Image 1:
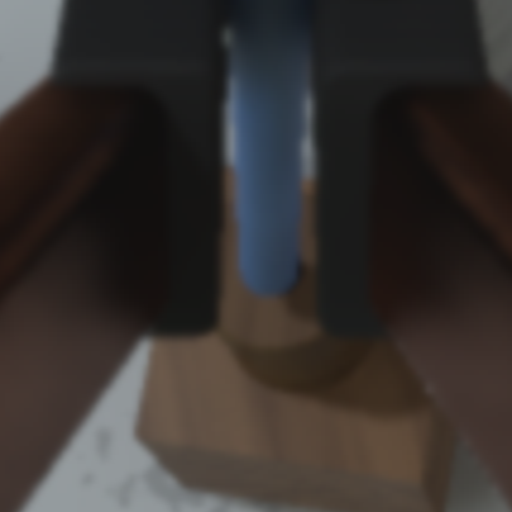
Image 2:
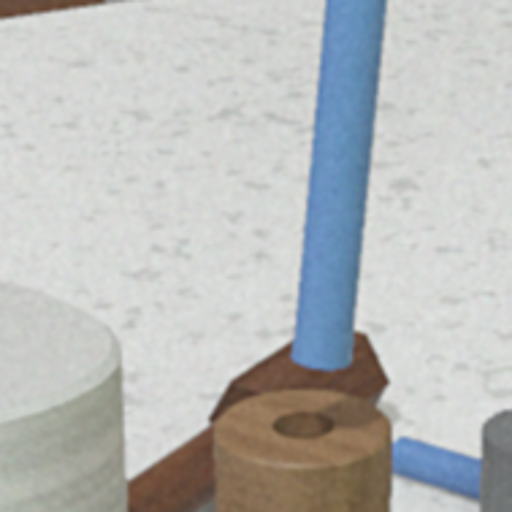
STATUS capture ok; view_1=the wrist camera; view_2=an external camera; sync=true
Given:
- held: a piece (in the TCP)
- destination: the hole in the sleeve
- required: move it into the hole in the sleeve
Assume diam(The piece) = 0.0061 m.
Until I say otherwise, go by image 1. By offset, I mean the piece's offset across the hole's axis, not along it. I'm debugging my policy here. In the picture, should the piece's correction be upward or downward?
Upward

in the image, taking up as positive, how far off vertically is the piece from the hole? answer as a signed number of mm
-1.9 mm

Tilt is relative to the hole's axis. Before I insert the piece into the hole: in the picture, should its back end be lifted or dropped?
Lifted

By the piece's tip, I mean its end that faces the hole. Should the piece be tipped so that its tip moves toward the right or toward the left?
Its tip should move toward the right.

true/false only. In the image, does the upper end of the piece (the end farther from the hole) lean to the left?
false
